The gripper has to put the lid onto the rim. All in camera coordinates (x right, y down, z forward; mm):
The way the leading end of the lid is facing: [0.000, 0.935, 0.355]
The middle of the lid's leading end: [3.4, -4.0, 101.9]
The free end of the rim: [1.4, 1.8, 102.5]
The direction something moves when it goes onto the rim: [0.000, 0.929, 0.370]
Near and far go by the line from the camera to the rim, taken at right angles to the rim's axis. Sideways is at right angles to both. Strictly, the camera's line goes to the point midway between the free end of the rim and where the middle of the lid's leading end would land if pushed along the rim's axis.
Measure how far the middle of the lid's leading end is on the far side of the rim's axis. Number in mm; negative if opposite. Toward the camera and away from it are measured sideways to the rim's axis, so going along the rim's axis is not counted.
+1.6

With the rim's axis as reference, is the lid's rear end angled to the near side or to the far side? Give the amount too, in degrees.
far side, 0.9°

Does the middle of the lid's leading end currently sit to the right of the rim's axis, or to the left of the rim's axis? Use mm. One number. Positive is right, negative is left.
+2.0
